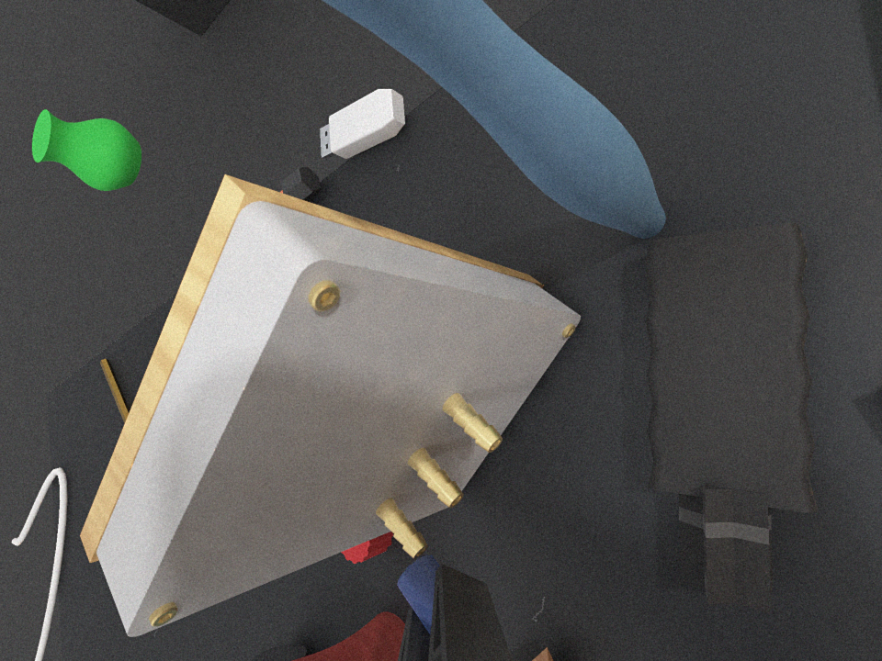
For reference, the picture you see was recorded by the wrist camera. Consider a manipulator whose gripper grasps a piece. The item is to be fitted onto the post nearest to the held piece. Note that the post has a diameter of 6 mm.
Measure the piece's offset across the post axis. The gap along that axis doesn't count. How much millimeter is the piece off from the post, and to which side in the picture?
3.9 mm to the left

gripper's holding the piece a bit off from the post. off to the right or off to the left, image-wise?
to the left

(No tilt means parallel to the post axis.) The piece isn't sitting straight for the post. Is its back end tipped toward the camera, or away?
Toward

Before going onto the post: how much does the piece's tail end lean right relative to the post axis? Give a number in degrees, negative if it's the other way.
-2

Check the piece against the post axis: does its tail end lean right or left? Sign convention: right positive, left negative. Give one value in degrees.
-2

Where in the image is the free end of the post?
(420,552)

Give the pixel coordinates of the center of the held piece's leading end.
(414,570)

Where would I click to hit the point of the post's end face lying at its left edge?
(413,558)

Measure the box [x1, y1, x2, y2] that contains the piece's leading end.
[396, 553, 432, 587]

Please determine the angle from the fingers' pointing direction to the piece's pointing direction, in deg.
42

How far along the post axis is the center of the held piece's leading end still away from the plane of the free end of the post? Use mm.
1.5 mm

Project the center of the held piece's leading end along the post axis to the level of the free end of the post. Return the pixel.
(411,565)

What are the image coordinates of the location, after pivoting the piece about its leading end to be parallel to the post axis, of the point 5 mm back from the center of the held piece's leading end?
(427,586)

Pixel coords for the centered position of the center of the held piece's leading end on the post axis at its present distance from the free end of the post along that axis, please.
(424,556)
